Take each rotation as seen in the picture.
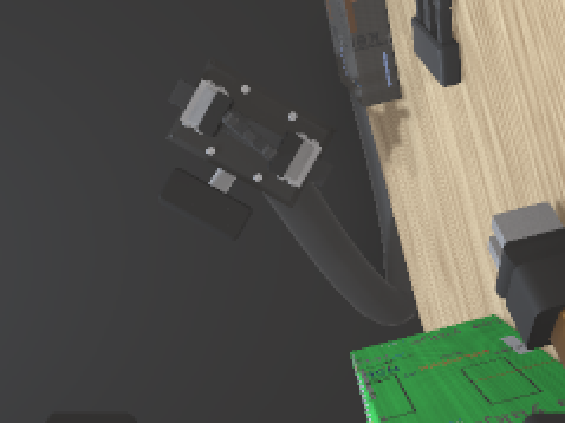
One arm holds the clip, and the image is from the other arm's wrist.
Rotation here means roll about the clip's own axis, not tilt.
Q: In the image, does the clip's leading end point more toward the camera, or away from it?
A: Toward

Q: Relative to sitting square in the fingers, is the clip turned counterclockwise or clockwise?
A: Clockwise
